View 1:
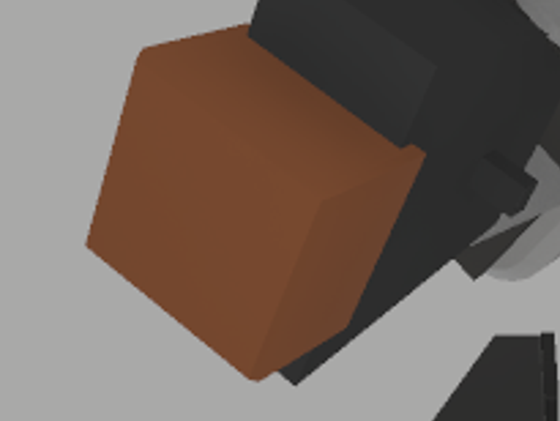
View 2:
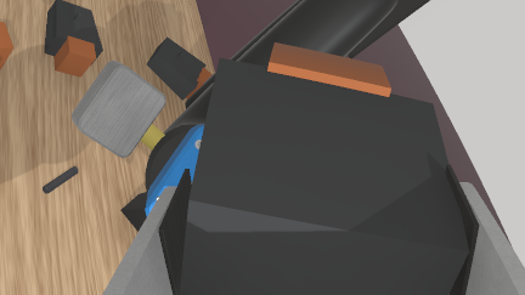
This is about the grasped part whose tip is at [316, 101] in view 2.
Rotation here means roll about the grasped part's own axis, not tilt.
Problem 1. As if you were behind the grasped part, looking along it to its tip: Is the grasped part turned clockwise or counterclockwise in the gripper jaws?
clockwise

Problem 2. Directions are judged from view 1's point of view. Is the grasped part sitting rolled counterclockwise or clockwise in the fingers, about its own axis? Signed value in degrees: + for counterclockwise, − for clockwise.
14
